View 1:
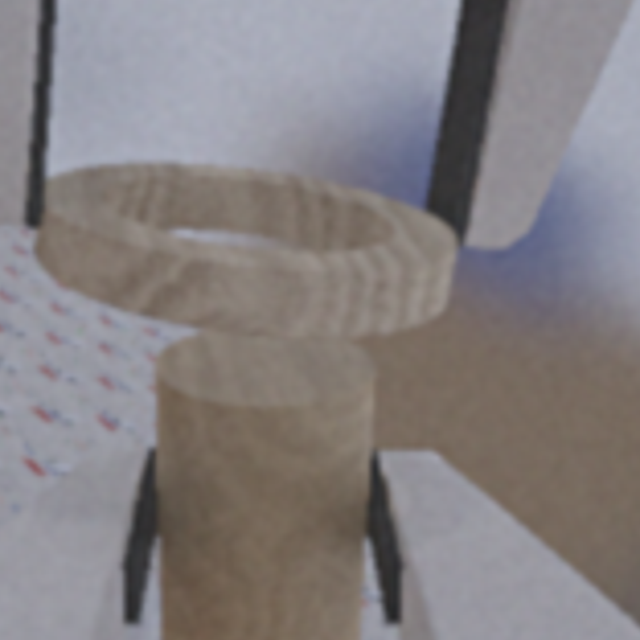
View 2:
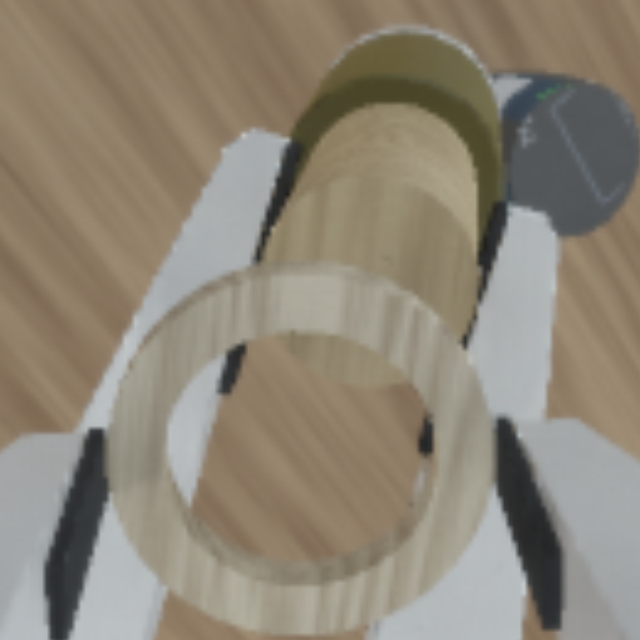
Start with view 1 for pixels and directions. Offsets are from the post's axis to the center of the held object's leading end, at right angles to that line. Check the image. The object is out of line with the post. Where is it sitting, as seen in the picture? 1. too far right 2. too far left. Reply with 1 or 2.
2

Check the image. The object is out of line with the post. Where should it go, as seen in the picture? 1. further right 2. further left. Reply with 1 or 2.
1

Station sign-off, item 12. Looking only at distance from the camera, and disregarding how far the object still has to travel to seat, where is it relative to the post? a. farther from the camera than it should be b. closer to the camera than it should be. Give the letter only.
b

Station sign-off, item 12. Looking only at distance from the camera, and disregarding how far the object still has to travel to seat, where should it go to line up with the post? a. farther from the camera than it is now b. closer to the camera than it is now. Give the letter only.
a

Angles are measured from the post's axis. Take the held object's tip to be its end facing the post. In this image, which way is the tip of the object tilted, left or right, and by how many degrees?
Left, 6 degrees

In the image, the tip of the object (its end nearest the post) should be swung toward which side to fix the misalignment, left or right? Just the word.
right

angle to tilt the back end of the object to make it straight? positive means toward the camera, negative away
+2°

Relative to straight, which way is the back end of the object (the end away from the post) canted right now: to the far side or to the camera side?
Far side
